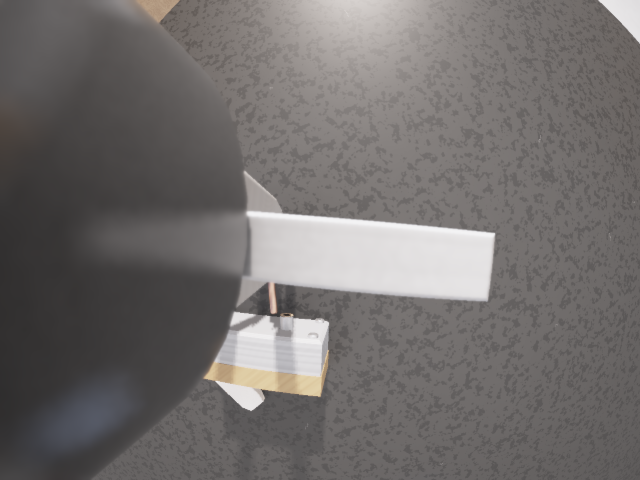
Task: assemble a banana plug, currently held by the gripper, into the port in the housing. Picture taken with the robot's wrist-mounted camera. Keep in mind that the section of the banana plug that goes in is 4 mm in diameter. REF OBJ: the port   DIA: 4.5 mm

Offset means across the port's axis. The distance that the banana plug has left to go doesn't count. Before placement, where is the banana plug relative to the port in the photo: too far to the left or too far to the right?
It's too far to the left.
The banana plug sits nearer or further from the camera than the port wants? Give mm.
Nearer, 3.3 mm.
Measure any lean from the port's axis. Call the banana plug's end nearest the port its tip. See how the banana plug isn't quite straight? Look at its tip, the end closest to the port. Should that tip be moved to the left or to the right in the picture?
Left
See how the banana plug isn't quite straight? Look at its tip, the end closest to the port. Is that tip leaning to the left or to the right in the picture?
Right
